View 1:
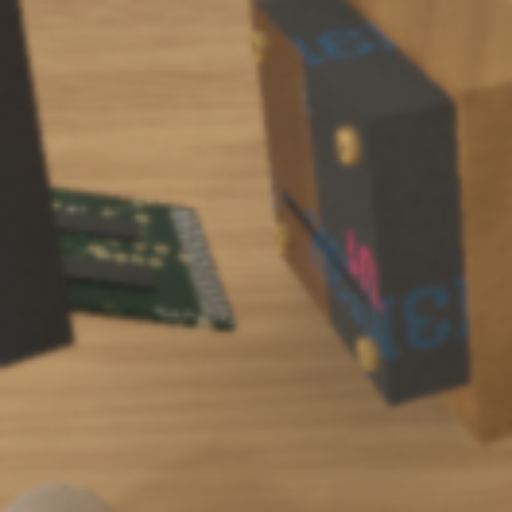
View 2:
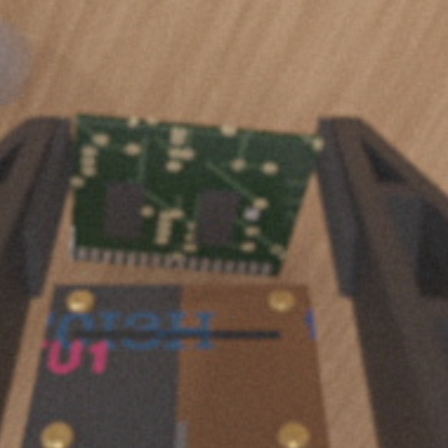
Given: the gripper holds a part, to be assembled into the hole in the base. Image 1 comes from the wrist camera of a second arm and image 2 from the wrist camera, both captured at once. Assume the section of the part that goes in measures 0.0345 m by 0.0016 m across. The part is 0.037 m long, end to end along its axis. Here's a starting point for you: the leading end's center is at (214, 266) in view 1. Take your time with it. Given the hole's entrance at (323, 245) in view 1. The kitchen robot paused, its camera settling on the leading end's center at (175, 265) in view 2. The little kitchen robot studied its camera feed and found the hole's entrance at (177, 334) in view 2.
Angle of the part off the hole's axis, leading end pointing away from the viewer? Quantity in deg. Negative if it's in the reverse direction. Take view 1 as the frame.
4

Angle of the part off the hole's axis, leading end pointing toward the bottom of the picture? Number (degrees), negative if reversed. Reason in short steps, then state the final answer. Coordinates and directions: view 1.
Leading end at (214, 266)
10 mm back along its center line: (140, 256)
If it were straight, that would be at (141, 284)
The difference has a component of 27.5 px toward the top of the picture
At about 7.51 px/mm, that's 27.5 / 7.51 = 3.7 mm
Its back end leans asin(3.7 / 10) = 22° that way, so its leading end points toward the bottom of the picture
Final answer: 22

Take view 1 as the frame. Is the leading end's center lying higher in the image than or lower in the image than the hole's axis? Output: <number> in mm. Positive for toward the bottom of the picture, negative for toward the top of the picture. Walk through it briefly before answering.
Leading end at (214, 266), hole at (323, 245)
Gap along the axis ≈ 15.7 mm
Pushed straight in, it lands at (322, 239)
Its miss has a component of 6.0 px toward the top of the picture
Scale that way ≈ 7.17 px/mm
Offset = 6.0 / 7.17 = 0.8 mm
Final answer: -0.8
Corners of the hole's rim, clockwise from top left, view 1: (282, 185), (367, 296), (368, 312), (283, 201)
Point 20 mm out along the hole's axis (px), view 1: (183, 280)
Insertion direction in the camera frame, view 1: [0.90, -0.24, 0.37]
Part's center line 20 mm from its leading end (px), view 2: (187, 196)
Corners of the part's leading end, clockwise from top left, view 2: (70, 252), (278, 269), (278, 278), (69, 261)
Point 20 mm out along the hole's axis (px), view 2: (175, 240)
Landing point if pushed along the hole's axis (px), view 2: (176, 338)
